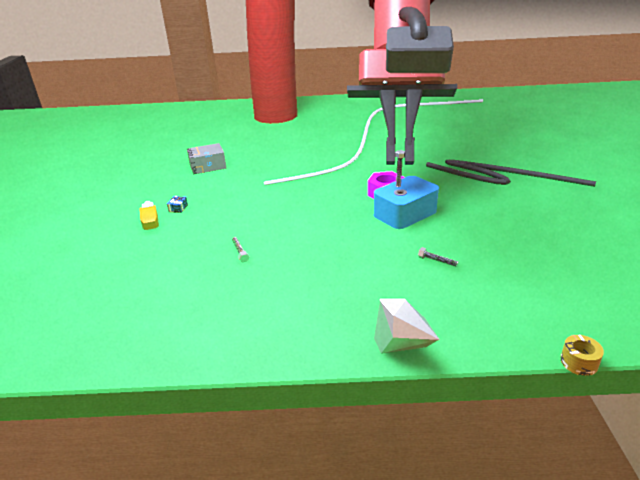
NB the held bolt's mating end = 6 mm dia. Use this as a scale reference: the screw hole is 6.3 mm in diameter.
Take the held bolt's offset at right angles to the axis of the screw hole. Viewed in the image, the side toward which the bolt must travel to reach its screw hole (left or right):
Right

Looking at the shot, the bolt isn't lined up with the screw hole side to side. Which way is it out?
Left

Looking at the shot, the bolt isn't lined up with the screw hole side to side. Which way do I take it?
Right
